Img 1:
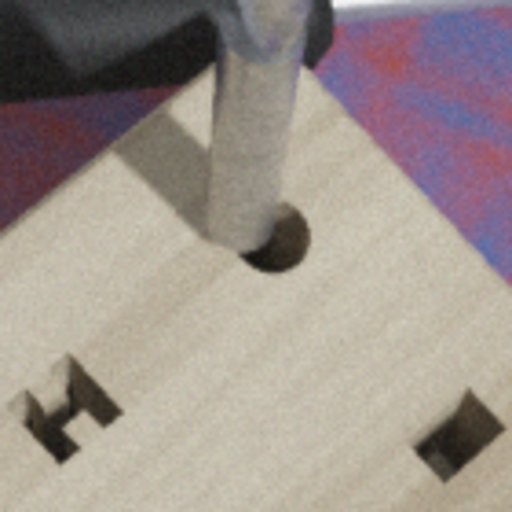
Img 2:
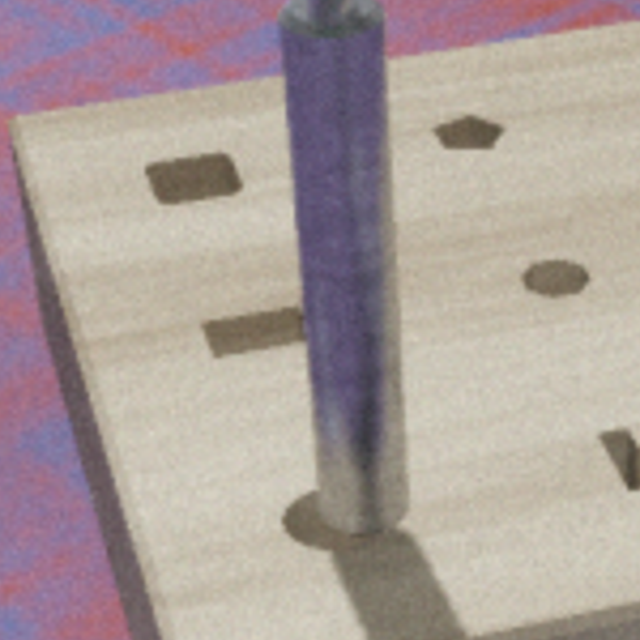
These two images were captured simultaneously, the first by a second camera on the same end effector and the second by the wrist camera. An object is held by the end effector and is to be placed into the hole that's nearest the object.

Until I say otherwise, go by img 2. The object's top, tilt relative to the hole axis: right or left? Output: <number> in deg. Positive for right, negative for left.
0

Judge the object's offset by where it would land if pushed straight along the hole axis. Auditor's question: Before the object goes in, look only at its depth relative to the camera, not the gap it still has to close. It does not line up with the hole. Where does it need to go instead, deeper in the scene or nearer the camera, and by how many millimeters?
Deeper in the scene, 1.8 mm

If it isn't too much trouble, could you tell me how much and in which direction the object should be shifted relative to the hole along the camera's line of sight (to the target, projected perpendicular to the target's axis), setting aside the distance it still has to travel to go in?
1.8 mm away from the camera
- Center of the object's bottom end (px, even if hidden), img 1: (239, 220)
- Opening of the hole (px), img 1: (271, 236)
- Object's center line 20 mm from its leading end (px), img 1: (252, 113)
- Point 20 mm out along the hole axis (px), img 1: (287, 131)
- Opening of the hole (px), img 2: (332, 518)
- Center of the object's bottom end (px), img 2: (364, 512)
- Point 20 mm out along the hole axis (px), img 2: (311, 246)
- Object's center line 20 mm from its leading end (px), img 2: (346, 234)
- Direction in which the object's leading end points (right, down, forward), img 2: [0.00, 0.77, 0.64]
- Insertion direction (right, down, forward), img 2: [0.00, 0.76, 0.65]
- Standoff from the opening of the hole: 1.7 mm
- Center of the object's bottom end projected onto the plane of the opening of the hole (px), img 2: (366, 533)
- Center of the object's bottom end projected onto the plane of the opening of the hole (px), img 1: (238, 229)

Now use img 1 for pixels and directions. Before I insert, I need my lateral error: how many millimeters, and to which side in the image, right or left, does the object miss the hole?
2.7 mm, left
